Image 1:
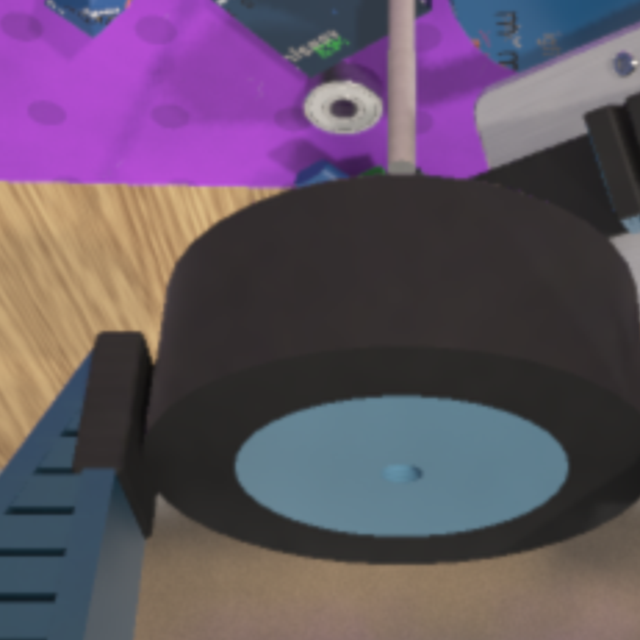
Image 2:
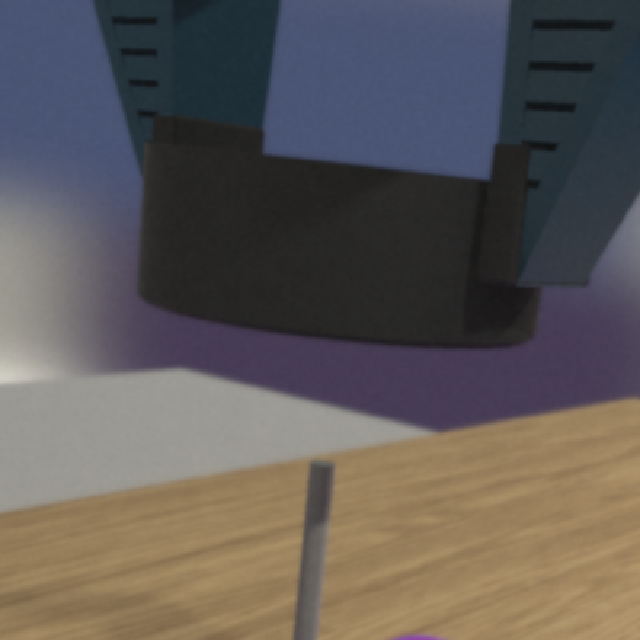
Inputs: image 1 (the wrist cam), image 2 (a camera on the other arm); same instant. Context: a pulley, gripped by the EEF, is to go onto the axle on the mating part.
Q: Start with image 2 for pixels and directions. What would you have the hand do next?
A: It's lined up and straight, so guide it straight on.
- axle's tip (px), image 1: [401, 169]
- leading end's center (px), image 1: [401, 311]
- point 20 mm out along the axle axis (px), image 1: [401, 311]
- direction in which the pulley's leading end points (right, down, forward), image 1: [0.00, -0.77, 0.64]
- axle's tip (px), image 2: [322, 463]
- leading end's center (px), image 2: [337, 316]
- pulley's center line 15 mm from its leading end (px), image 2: [349, 198]
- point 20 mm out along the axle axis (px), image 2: [337, 316]
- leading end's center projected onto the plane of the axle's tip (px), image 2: [322, 463]
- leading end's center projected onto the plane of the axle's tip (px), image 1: [401, 169]
